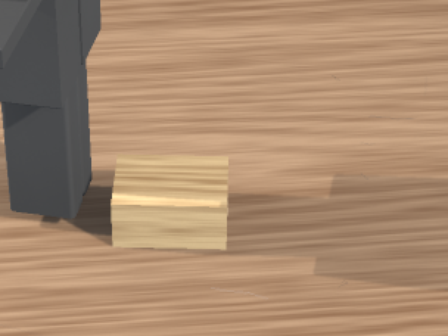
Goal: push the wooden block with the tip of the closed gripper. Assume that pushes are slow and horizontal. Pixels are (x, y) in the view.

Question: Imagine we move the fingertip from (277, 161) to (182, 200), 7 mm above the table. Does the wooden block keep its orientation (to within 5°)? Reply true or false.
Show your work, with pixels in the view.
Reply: In the view, it goes mostly left.
The center of mass is at (171, 201).
The push's line passes through the center of mass.
Pushing left, through the center of mass, slides it with almost no turn.
Answer: true
